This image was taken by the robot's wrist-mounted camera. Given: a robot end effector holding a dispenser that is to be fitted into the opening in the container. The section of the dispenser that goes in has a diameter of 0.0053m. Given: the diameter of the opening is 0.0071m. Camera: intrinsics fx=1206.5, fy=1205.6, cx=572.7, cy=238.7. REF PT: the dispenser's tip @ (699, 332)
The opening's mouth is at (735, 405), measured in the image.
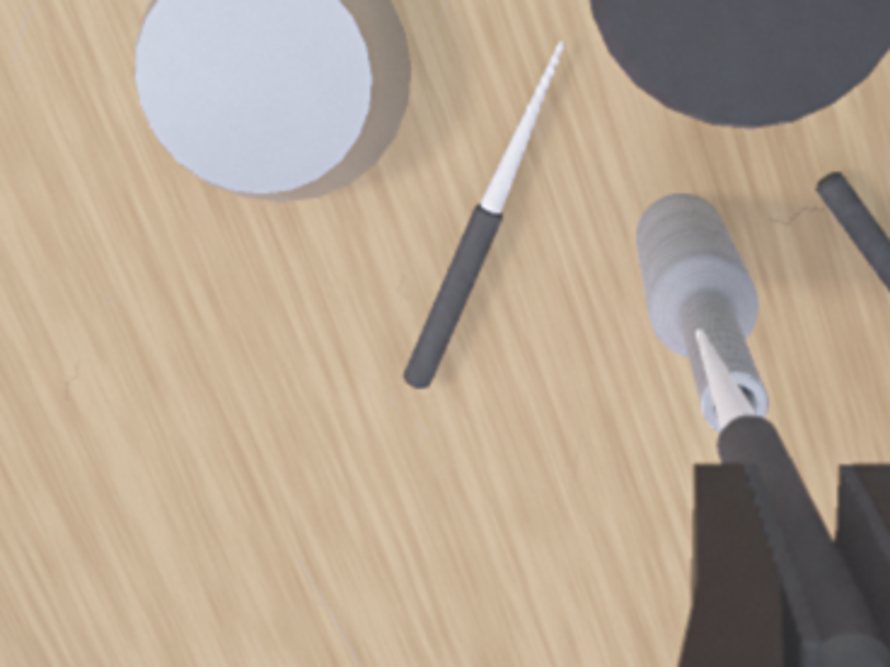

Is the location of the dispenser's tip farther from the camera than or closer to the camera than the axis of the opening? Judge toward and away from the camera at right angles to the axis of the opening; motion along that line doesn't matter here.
Closer

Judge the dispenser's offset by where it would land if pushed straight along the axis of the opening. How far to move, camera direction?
14.4 mm away from the camera.

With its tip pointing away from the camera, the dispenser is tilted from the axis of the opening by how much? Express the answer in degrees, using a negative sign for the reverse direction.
1

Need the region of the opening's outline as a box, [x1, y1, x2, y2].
[713, 384, 757, 426]

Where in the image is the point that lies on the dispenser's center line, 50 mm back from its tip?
(755, 459)

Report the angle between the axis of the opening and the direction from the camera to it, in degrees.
23°

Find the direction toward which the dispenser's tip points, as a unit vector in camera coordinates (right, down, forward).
[-0.03, -0.22, 0.98]

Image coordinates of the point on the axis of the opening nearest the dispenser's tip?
(737, 411)

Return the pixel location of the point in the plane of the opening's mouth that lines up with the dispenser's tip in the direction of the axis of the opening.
(698, 327)
